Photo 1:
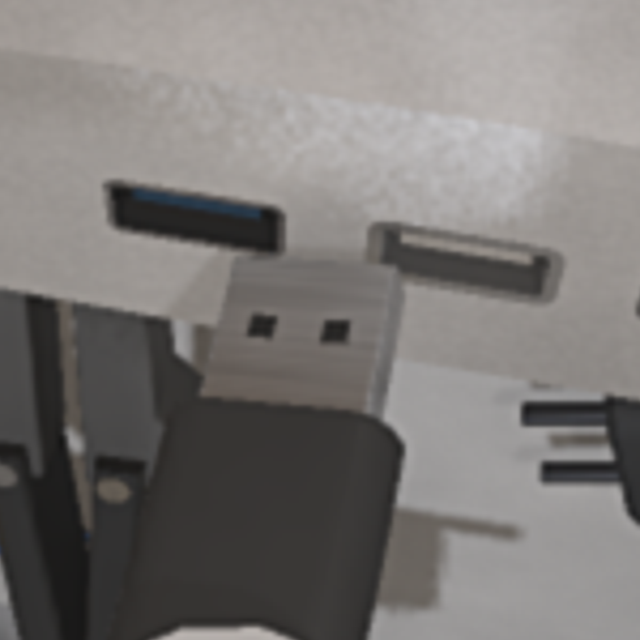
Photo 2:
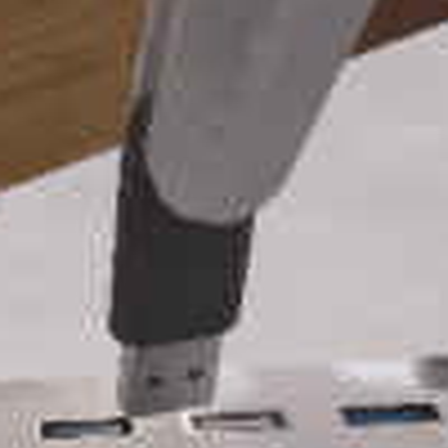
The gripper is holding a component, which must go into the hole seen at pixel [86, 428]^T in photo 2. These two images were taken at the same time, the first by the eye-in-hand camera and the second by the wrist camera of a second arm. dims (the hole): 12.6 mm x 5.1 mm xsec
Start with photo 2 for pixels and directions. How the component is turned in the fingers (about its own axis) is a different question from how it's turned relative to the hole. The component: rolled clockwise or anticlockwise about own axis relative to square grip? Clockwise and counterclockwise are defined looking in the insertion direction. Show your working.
Across its tip, its midline runs from [120, 412] to [206, 396]
Square in the fingers, that would run from [118, 406] to [209, 402]
So it's rolled about 12° anticlockwise
Final answer: anticlockwise
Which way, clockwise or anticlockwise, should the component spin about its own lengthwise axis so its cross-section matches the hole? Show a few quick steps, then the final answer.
Across its tip, its midline runs from [120, 412] to [206, 396]
Matched to the hole, that would run from [118, 406] to [209, 402]
So it's rolled about 12° anticlockwise
Final answer: clockwise
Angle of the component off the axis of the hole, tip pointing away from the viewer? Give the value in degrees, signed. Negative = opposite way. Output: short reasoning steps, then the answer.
Tip at [163, 404]
20 mm back along its center line: [179, 270]
If it were straight, that would be at [176, 259]
The difference has a component of 8.8 px toward the viewer
At about 3.22 px/mm, that's 8.8 / 3.22 = 2.7 mm
Its tail end leans asin(2.7 / 20) = 8° that way, so its tip points away from the viewer
Final answer: 8
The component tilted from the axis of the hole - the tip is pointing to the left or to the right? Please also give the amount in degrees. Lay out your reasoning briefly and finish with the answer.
Tip at [163, 404]
20 mm back along its center line: [179, 270]
If it were straight, that would be at [176, 259]
The difference has a component of 3.5 px to the right
At about 8.36 px/mm, that's 3.5 / 8.36 = 0.4 mm
Its tail end leans asin(0.4 / 20) = 1° that way, so its tip points to the left
Final answer: left, 1°
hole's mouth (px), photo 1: [194, 218]
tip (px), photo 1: [321, 274]
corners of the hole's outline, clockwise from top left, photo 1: [110, 183], [278, 210], [277, 253], [115, 226]
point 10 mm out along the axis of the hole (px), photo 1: [161, 327]
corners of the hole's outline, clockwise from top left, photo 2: [38, 421], [131, 417], [136, 435], [41, 439]
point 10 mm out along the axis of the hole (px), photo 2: [89, 360]
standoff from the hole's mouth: 3.1 mm
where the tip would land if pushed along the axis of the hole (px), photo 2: [162, 424]
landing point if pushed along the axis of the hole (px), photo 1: [328, 240]
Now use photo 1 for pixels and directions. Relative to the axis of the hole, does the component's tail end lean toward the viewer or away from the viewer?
away
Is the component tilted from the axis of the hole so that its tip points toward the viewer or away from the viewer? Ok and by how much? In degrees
toward, 8°
